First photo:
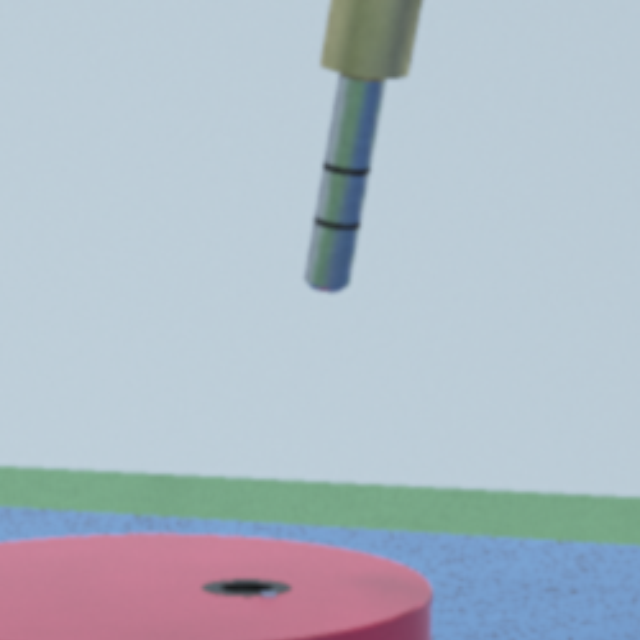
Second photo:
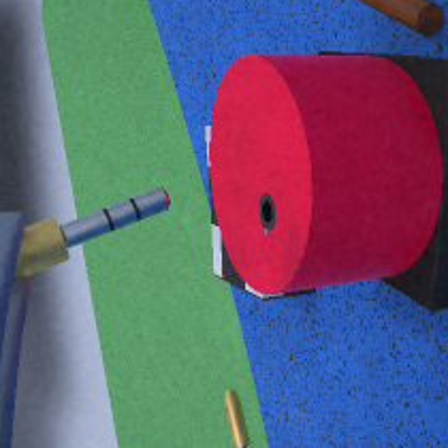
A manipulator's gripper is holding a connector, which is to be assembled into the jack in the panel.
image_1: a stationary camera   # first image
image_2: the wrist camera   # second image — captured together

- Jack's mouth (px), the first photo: x=246, y=587
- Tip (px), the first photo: x=325, y=287
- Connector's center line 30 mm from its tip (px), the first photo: x=364, y=69
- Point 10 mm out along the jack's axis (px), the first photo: x=246, y=514
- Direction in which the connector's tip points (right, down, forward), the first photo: [-0.08, 0.91, 0.42]
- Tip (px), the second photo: x=166, y=197
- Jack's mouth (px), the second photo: x=267, y=212
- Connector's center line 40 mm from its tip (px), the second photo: x=25, y=252
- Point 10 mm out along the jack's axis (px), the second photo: x=238, y=214
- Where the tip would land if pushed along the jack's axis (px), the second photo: x=295, y=186
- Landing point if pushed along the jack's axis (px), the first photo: x=323, y=561
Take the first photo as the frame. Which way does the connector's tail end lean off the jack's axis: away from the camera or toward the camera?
Toward
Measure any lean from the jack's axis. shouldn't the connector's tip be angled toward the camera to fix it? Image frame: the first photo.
yes
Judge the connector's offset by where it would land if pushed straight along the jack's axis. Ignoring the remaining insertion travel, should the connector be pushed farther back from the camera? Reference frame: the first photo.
No.
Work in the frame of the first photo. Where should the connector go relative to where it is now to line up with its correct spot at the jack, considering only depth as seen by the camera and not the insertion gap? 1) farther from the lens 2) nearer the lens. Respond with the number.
2
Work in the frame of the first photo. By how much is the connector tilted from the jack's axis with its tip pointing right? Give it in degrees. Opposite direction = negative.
-9
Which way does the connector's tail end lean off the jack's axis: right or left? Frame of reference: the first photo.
Right
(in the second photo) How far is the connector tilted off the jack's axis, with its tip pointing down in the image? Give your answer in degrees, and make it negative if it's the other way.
-15
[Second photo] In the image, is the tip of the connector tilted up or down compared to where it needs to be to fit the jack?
up
